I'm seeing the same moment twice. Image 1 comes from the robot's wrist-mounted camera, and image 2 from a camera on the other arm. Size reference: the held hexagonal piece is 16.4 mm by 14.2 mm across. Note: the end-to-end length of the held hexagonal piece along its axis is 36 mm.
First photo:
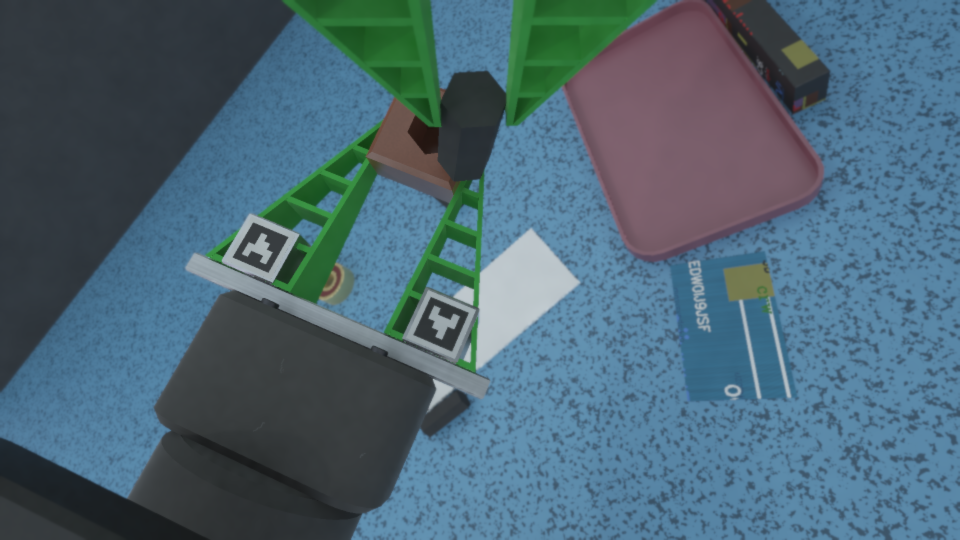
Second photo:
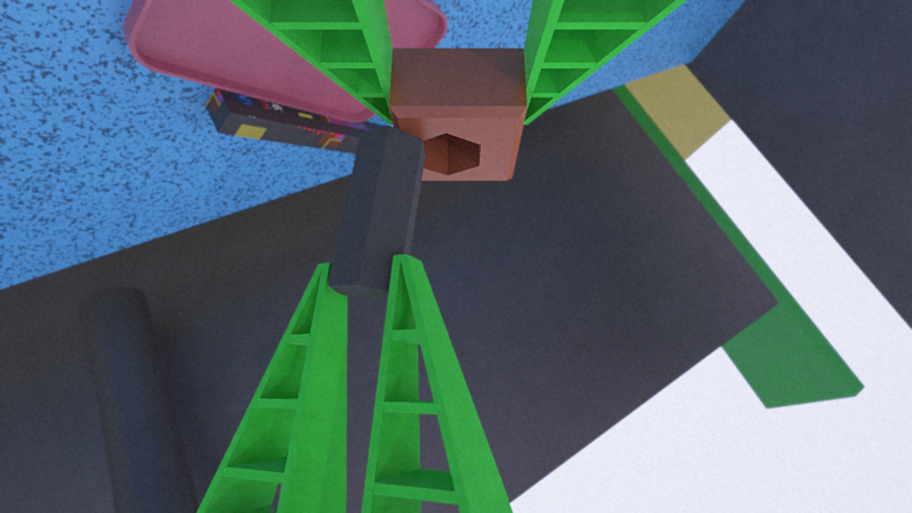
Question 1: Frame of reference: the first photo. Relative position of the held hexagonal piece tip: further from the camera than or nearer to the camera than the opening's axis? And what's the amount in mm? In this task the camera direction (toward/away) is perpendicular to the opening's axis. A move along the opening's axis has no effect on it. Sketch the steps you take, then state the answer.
The first photo: leading end at (464, 158), opening at (437, 128)
The second photo: leading end at (394, 144), opening at (446, 155)
Let g be the gap along the axis, d the offset away from the first photo's camera, and s the offset to the right in the first photo
s ≈ 6.0 mm
In the first photo it looks -10.9 mm out along the axis: 0.44 g + 0.89 d - 0.04 s = -10.9
In the second photo it looks -2.3 mm out along the axis: 0.84 g + 0.43 d + 0.33 s = -2.3
Solving: g = 1.4 mm, d = -12.7 mm
Final answer: Nearer, 12.7 mm

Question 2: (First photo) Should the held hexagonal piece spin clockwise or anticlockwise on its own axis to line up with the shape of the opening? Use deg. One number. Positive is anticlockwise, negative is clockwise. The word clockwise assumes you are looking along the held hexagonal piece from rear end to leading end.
0

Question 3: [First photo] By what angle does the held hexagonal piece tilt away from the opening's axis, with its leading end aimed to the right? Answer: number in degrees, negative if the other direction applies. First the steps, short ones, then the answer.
Leading end at (464, 158)
30 mm back along its center line: (472, 110)
If it were straight, that would be at (455, 112)
The difference has a component of 16.9 px to the right
At about 4.03 px/mm, that's 16.9 / 4.03 = 4.2 mm
Its rear end leans asin(4.2 / 30) = 8° that way, so its leading end points to the left
Final answer: -8

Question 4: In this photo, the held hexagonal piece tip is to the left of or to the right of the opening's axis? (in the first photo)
Right

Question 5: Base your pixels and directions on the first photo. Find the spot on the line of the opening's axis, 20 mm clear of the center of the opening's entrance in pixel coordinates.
(428, 95)

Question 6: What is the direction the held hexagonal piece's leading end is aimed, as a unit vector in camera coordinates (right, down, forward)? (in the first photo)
[-0.11, 0.18, 0.98]

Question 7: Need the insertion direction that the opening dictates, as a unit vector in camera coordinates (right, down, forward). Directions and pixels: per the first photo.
[0.03, 0.17, 0.98]

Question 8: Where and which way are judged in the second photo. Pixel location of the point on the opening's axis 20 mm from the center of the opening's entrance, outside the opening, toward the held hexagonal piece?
(446, 229)

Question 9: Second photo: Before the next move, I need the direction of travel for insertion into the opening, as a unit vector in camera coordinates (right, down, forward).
[0.00, -0.93, 0.36]

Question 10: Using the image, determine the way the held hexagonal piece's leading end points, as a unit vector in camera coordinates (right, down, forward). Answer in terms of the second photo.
[0.12, -0.95, 0.30]

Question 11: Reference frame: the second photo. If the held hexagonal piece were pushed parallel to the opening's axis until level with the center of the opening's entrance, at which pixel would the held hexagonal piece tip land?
(394, 140)

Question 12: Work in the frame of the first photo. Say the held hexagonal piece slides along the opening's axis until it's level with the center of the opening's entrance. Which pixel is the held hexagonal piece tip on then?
(464, 160)

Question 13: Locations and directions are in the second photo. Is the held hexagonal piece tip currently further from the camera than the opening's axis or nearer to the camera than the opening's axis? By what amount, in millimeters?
Nearer, 5.5 mm

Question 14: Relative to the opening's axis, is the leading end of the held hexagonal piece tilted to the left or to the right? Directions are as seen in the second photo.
Right
